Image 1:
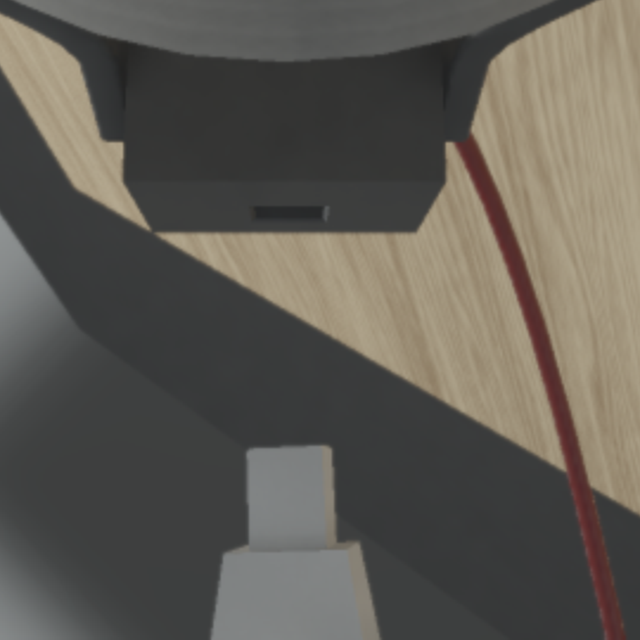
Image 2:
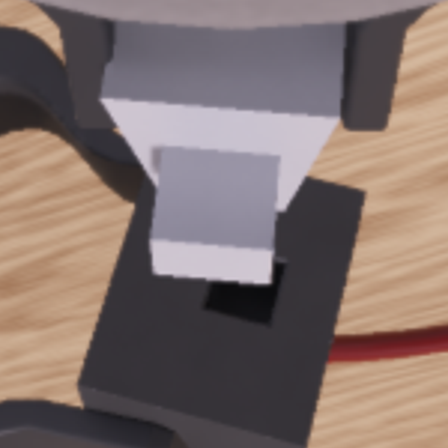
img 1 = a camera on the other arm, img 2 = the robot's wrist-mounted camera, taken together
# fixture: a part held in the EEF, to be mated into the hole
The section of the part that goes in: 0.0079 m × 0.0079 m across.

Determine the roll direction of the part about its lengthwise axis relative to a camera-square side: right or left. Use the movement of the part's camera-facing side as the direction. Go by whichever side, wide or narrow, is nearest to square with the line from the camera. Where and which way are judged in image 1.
left

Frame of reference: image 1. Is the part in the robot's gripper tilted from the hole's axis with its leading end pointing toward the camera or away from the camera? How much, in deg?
away, 1°

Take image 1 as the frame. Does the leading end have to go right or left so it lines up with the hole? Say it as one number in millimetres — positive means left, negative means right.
0.1

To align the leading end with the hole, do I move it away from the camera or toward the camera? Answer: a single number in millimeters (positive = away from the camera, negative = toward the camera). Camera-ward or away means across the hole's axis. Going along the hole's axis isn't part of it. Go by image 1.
2.1

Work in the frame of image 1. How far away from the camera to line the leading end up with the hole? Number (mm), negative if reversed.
2.1

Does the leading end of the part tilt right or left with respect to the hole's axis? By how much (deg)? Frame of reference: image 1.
left, 2°

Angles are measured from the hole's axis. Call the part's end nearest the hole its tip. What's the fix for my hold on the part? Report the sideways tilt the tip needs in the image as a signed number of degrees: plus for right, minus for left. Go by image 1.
2°

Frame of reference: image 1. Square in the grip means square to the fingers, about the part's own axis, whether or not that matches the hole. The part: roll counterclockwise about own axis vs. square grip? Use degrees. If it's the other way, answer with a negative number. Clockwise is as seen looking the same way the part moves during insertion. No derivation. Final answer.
-5

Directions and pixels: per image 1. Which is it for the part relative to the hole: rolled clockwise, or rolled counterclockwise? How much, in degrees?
counterclockwise, 10°
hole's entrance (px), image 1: (289, 214)
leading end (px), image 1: (290, 447)
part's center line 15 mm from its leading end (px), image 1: (296, 602)
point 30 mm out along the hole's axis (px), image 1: (289, 489)
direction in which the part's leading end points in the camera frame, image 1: [-0.04, -0.94, 0.34]
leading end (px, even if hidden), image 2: (230, 194)
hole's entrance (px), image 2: (245, 284)
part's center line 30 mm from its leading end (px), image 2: (231, 44)
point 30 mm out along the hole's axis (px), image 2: (249, 182)
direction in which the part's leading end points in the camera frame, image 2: [0.01, 0.54, 0.84]
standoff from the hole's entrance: 25.8 mm
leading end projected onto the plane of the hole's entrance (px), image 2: (229, 279)
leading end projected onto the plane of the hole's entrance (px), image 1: (289, 210)

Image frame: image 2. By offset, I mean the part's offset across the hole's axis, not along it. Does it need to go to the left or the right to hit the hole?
right
